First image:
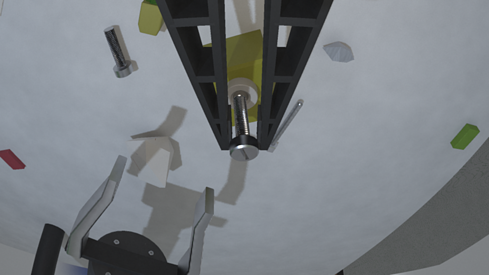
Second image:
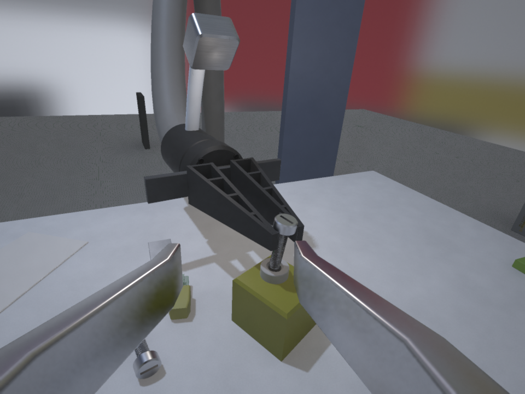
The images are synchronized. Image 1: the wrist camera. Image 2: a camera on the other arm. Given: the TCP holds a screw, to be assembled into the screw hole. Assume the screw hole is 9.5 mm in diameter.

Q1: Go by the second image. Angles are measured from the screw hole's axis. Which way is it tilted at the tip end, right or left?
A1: left

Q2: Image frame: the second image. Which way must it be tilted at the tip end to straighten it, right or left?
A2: right

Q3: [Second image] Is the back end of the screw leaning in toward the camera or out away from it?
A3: toward

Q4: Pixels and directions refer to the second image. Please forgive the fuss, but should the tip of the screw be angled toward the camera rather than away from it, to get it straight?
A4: Yes

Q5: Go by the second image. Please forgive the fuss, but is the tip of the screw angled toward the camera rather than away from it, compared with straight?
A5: No
